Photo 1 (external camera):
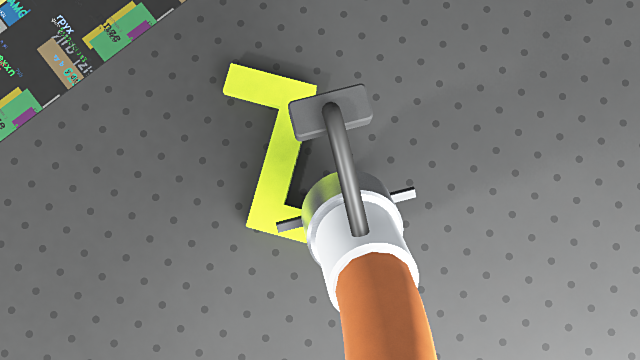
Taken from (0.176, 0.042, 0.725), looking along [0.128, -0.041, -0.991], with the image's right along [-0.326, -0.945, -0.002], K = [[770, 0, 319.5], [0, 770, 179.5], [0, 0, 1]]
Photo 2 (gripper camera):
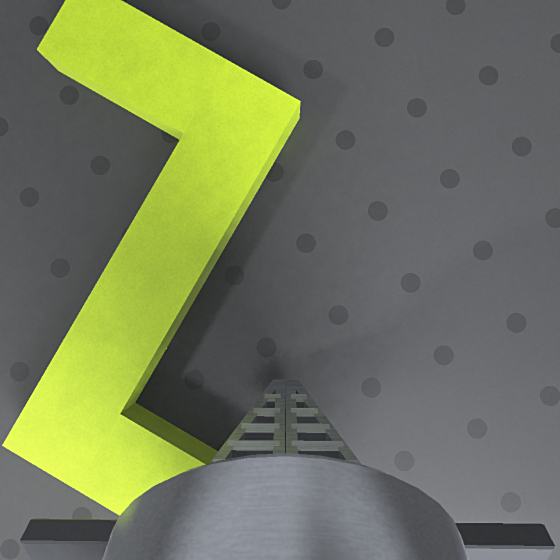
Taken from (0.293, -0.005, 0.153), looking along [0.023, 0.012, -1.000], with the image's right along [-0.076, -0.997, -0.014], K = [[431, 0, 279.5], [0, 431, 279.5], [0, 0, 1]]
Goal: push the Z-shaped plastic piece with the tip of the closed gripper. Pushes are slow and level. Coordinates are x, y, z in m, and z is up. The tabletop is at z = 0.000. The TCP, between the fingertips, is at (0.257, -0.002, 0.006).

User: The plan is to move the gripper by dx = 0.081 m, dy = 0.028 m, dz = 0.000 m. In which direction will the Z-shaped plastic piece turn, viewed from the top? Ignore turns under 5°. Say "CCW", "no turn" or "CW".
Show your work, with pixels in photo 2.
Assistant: The push goes from (285, 395) to (186, 166).
In photo 2, it goes mostly up.
The center of mass is at (158, 273).
The push's line passes right of the center of mass.
Pushing up, right of the center of mass, turns it counterclockwise.
Answer: CCW

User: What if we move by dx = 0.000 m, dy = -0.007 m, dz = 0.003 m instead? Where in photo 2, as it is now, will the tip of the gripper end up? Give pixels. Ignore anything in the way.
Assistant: (305, 396)
